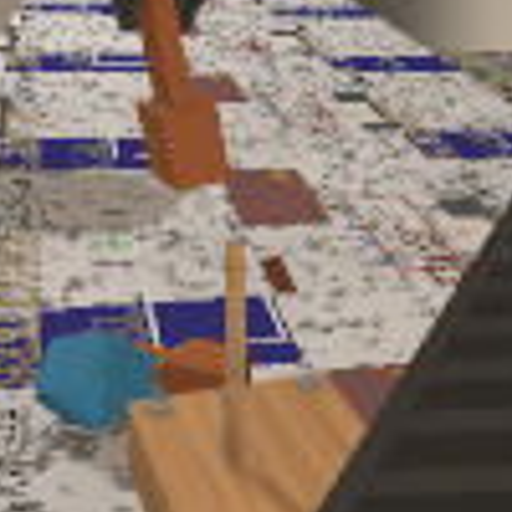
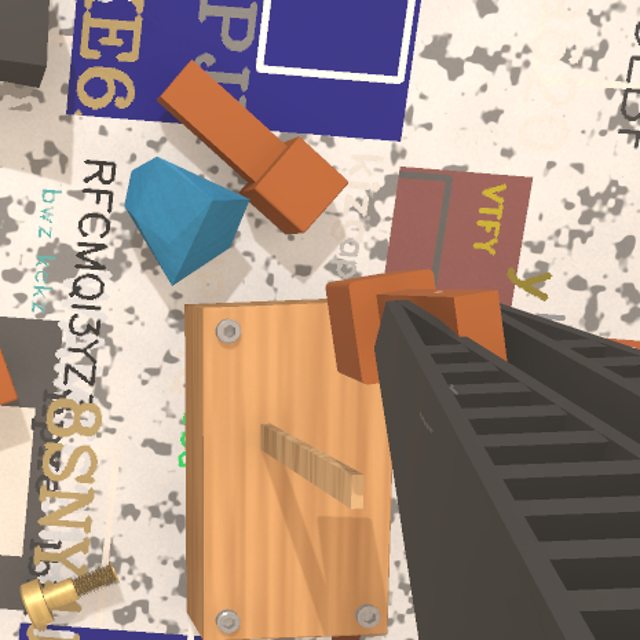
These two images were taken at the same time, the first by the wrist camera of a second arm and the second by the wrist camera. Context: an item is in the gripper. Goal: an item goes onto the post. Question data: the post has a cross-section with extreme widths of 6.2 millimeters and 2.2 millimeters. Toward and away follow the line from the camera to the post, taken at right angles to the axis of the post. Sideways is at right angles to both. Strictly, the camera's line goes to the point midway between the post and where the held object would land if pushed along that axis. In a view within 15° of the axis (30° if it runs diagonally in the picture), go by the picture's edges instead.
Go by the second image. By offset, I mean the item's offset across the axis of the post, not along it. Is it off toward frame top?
Yes

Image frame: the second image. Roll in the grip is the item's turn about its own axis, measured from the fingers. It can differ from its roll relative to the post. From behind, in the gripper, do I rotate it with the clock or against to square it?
with

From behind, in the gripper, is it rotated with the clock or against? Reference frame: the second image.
against

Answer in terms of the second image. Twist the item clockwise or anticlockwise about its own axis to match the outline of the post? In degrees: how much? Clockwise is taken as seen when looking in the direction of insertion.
Clockwise, 8 deg

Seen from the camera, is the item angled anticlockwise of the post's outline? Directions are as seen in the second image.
Yes

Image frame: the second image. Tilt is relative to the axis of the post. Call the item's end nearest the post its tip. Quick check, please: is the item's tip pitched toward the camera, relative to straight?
No

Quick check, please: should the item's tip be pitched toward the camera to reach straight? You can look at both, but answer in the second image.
Yes

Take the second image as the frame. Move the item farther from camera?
Yes

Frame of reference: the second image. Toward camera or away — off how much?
12.5 mm toward the camera.

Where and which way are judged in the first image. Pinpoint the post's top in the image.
(235, 244)

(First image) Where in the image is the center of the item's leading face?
(191, 176)

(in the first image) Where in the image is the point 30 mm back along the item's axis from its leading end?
(160, 34)

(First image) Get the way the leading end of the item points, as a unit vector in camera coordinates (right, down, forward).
[0.11, 0.92, 0.38]

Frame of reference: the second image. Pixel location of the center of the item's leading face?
(367, 322)

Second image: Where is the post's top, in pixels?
(357, 491)

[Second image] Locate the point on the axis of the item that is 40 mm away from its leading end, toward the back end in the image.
(459, 337)

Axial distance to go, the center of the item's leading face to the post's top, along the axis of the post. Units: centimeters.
0.35 cm

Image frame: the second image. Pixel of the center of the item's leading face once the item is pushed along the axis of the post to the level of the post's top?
(357, 321)

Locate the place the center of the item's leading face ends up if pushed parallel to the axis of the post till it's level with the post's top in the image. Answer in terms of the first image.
(191, 193)
